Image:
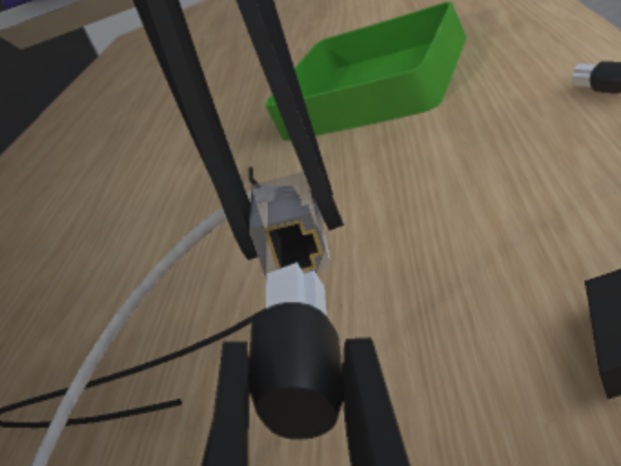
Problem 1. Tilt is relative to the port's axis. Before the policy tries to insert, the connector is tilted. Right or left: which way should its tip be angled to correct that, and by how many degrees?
Left, 2 degrees
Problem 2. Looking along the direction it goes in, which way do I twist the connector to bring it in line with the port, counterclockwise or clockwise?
Twist it 10° clockwise.
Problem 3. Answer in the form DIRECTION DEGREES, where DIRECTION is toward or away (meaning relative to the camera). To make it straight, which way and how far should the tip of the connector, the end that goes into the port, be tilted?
away 5
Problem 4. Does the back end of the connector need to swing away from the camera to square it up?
No
